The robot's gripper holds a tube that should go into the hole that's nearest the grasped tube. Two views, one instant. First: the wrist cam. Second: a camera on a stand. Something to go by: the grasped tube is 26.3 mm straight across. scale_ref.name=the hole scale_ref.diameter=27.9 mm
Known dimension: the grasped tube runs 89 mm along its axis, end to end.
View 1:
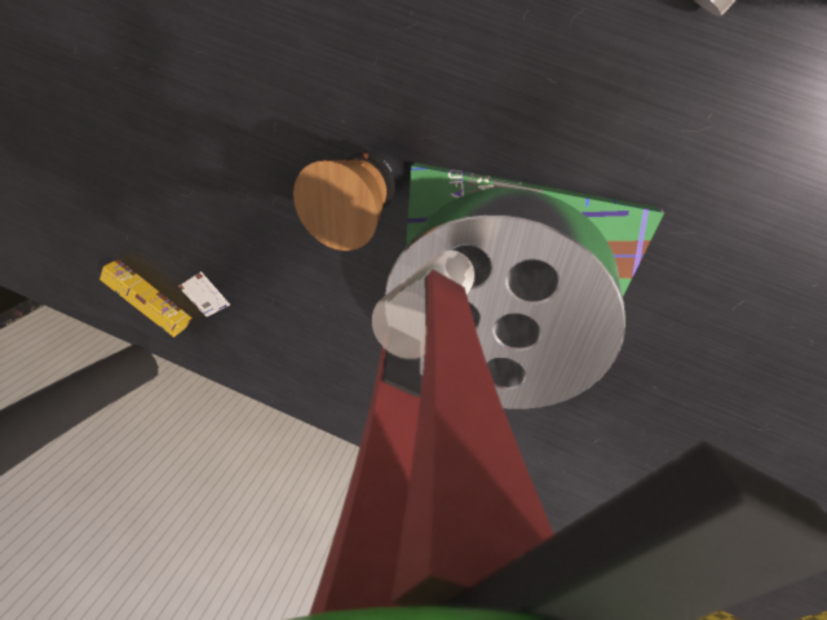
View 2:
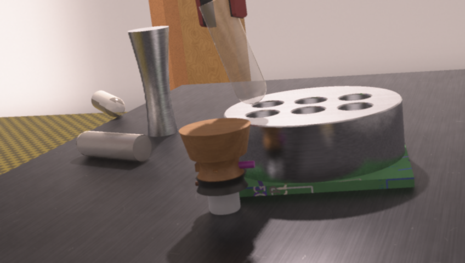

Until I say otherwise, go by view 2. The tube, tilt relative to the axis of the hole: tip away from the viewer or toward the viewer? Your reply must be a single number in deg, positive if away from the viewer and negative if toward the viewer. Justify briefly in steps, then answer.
If it were straight, the tube would be seen about 79° from end-on
It's seen about 81° from end-on
Its back end leans 81 - 79 = 2° away from the viewer, so its tip points toward the viewer
Answer: -2

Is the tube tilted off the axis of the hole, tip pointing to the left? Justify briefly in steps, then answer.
Tip at (256, 102)
50 mm back along its center line: (233, 46)
If it were straight, that would be at (249, 42)
The difference has a component of 17.2 px to the left
At about 1.24 px/mm, that's 17.2 / 1.24 = 13.9 mm
Its back end leans asin(13.9 / 50) = 16° that way, so its tip points to the right
Answer: No

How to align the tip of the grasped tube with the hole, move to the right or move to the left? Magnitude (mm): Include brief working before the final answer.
Tip at (256, 102), hole at (262, 113)
Gap along the axis ≈ 10.9 mm
Pushed straight in, it lands at (257, 115)
Its miss has a component of 4.7 px to the left
Scale that way ≈ 1.21 px/mm
Offset = 4.7 / 1.21 = 3.9 mm
Answer: 3.9 mm right

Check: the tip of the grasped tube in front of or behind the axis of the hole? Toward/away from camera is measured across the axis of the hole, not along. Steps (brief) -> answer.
View 2: tip at (256, 102), hole at (262, 113)
View 1: tip at (454, 269), hole at (467, 267)
Let g be the gap along the axis, d the offset away from view 2's camera, and s the offset to the right in view 2
s ≈ -3.9 mm
In view 2 it looks 9.5 mm out along the axis: 0.98 g + 0.21 d = 9.5
In view 1 it looks -6.3 mm across the axis (right is positive): 0.94 d + 0.33 s = -6.3
Solving: g = 10.8 mm, d = -5.3 mm
Answer: In front
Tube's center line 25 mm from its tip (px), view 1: (444, 280)
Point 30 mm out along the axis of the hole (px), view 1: (455, 294)
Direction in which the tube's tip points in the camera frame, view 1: [0.29, -0.33, 0.90]
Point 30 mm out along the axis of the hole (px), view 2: (258, 78)
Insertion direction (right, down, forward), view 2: [0.12, 0.97, 0.23]
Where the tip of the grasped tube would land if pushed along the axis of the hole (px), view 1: (458, 260)
